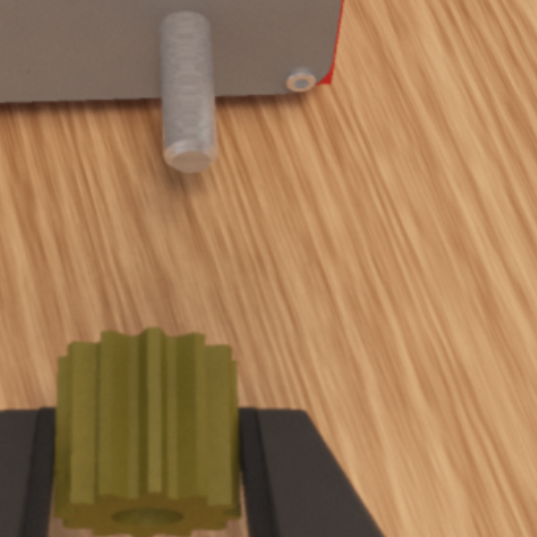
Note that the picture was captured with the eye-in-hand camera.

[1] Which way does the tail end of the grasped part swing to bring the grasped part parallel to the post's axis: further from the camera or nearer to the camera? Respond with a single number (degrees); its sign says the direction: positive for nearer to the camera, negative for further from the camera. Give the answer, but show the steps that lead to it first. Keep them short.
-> If it were straight, the grasped part would be seen about 64° from end-on
It's seen about 69° from end-on
Its tail end leans 69 - 64 = 5° further from the camera, so its leading end points nearer to the camera
So: +5
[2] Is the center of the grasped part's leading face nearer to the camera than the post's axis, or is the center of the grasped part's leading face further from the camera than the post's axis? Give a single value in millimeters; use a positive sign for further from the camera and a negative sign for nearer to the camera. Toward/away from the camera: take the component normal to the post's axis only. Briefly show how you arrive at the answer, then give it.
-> Leading end at [147, 360], post at [191, 161]
Gap along the axis ≈ 42.3 mm
Pushed straight on, it lands at [139, 103]
Its miss has a component of 59.9 px nearer to the camera
Scale that way ≈ 3.79 px/mm
Offset = 59.9 / 3.79 = 15.8 mm
So: -15.8
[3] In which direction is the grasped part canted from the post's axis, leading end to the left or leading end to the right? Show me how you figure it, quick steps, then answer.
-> Leading end at [147, 360]
20 mm back along its center line: [147, 507]
If it were straight, that would be at [151, 503]
The difference has a component of 4.4 px to the left
At about 7.89 px/mm, that's 4.4 / 7.89 = 0.6 mm
Its tail end leans asin(0.6 / 20) = 2° that way, so its leading end points to the right
So: right
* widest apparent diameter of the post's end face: 39 px
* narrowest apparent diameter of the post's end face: 22 px
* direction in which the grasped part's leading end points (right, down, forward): [-0.01, -0.91, 0.42]
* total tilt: 6°
